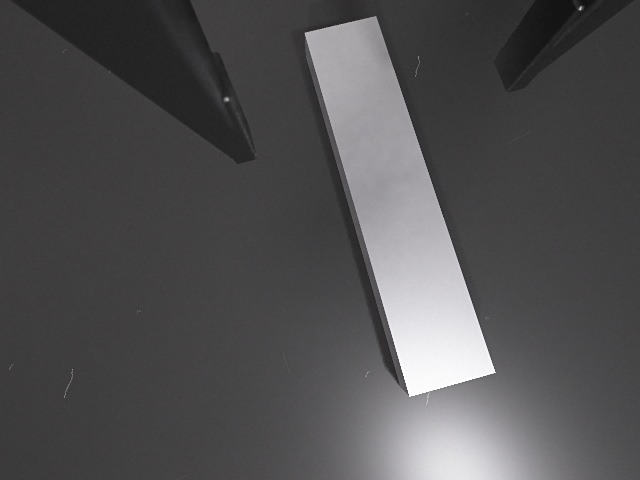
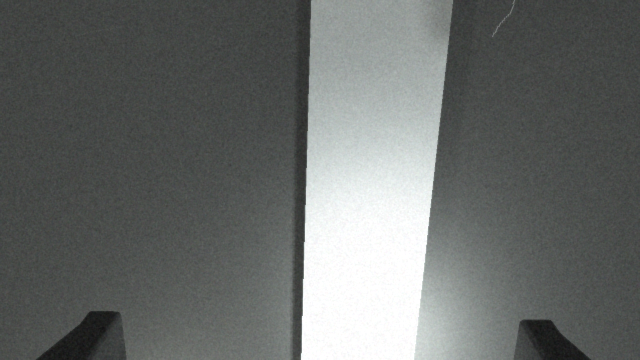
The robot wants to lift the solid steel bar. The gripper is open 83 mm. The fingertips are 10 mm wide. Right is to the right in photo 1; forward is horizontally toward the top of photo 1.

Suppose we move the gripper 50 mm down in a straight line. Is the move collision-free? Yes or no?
Yes
